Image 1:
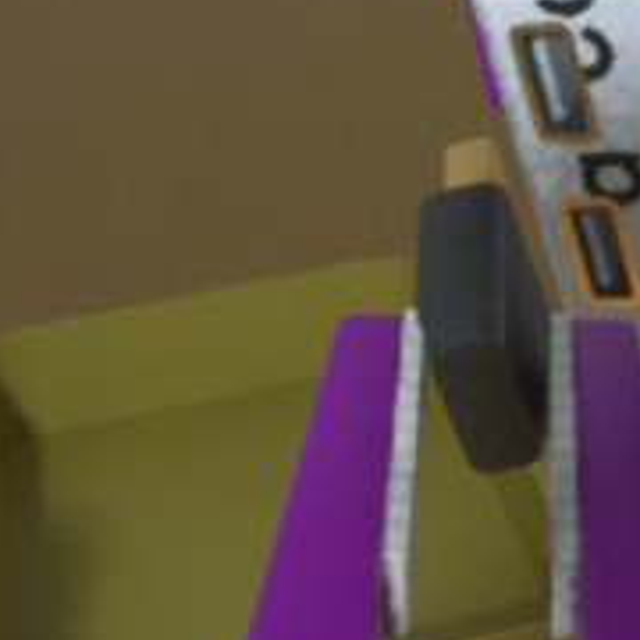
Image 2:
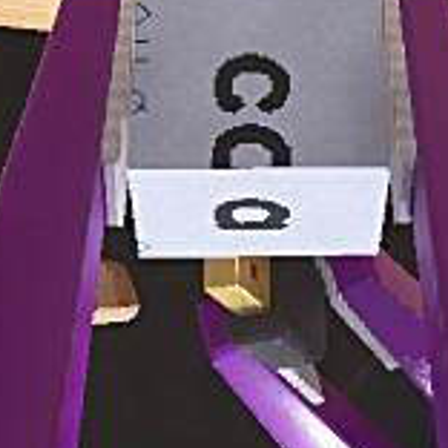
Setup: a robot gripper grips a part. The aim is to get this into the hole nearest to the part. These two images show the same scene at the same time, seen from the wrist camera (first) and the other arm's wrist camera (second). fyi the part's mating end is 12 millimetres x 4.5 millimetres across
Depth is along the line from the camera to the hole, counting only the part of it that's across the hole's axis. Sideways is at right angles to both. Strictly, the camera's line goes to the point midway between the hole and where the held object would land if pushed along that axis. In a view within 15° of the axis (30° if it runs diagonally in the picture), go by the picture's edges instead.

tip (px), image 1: (485, 188)
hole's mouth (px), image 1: (554, 84)
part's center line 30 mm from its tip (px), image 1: (486, 390)
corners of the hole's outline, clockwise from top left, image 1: (517, 34), (562, 30), (590, 133), (546, 135)
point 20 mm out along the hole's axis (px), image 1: (489, 184)
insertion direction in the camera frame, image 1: [0.29, -0.54, 0.79]
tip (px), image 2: (220, 239)
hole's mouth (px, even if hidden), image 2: (217, 158)
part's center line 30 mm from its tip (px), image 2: (297, 305)
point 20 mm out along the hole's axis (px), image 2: (220, 234)
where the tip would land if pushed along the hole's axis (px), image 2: (217, 160)
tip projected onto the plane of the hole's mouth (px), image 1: (553, 82)
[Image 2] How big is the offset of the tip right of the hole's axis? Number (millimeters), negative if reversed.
0
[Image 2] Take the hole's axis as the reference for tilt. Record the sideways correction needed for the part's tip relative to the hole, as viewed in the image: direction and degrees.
Right, 20°
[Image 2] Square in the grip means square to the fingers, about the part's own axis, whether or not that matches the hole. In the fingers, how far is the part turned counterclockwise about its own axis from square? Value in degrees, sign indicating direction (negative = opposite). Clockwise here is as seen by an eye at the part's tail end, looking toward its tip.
+17
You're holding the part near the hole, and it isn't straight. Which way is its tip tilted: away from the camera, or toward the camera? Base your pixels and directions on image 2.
toward
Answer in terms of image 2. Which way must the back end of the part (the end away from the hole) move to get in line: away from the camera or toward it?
Toward it
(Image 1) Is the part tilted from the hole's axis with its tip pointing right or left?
left
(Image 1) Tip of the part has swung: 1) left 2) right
1
